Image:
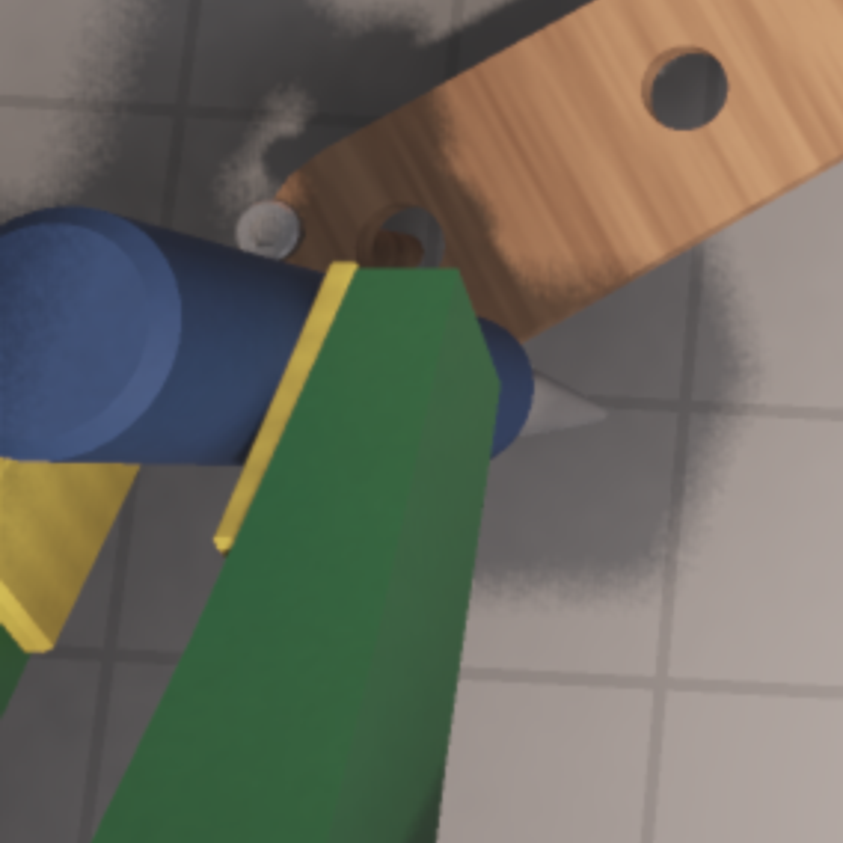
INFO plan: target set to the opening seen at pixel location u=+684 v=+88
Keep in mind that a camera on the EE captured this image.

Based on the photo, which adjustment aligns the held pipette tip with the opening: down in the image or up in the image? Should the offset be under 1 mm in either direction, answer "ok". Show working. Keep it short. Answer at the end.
Leading end at (598, 413), opening at (684, 88)
Gap along the axis ≈ 11.6 mm
Pushed straight in, it lands at (624, 409)
Its miss has a component of 321.4 px down in the image
Scale that way ≈ 8.99 px/mm
Offset = 321.4 / 8.99 = 35.8 mm
Final answer: up

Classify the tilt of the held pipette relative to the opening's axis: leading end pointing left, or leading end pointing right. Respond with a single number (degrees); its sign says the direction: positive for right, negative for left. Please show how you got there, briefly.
Leading end at (598, 413)
50 mm back along its center line: (415, 385)
If it were straight, that would be at (431, 437)
The difference has a component of 18.8 px left
At about 13.64 px/mm, that's 18.8 / 13.64 = 1.4 mm
Its back end leans asin(1.4 / 50) = 2° that way, so its leading end points right
Final answer: 2

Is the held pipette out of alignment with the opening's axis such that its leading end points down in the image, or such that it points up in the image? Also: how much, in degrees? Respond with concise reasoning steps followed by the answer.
Leading end at (598, 413)
50 mm back along its center line: (415, 385)
If it were straight, that would be at (431, 437)
The difference has a component of 51.7 px up in the image
At about 13.74 px/mm, that's 51.7 / 13.74 = 3.8 mm
Its back end leans asin(3.8 / 50) = 4° that way, so its leading end points down in the image
Final answer: 4° down
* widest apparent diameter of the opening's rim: 88 px
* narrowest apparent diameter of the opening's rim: 84 px
